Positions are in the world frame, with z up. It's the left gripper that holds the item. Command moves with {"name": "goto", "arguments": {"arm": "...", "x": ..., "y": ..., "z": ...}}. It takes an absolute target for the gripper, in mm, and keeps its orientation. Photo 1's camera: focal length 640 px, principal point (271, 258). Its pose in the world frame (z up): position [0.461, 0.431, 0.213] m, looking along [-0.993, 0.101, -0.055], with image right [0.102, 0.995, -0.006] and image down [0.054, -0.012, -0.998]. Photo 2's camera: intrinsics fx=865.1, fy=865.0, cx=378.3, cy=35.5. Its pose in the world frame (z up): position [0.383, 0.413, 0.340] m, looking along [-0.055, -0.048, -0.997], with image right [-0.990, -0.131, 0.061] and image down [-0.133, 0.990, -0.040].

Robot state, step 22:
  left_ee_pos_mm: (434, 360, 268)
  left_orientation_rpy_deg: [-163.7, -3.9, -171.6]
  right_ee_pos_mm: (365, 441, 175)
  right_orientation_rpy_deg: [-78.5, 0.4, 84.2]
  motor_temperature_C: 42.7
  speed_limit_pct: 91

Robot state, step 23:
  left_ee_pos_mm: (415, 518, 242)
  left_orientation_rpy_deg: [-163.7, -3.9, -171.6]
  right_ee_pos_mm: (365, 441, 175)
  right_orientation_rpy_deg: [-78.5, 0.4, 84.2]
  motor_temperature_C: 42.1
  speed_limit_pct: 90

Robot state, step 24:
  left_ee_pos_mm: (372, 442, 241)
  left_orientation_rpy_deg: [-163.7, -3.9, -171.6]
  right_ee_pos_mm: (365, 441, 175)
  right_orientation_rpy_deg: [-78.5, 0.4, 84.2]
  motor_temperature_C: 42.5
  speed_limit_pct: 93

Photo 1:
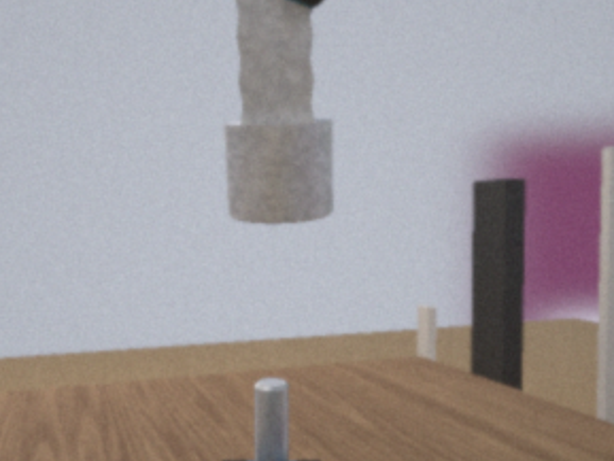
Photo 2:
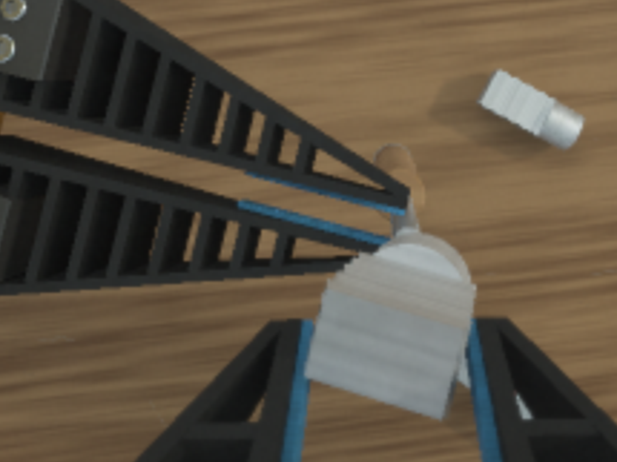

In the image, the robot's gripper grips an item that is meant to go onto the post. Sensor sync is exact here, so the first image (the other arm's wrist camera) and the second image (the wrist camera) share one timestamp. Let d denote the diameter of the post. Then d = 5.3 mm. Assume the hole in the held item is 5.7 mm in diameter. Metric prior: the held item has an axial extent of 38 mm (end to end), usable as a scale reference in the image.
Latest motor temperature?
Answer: 42.5 C
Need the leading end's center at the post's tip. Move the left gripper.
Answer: {"name": "goto", "arguments": {"arm": "left", "x": 371, "y": 441, "z": 215}}
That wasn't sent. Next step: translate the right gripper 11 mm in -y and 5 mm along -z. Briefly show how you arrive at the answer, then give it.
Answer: Now at (365, 441, 175)
Move by (0, -11, -5)
x: 365 + 0 = 365
y: 441 - 11 = 430
z: 175 - 5 = 170
=> {"name": "goto", "arguments": {"arm": "right", "x": 365, "y": 430, "z": 170}}
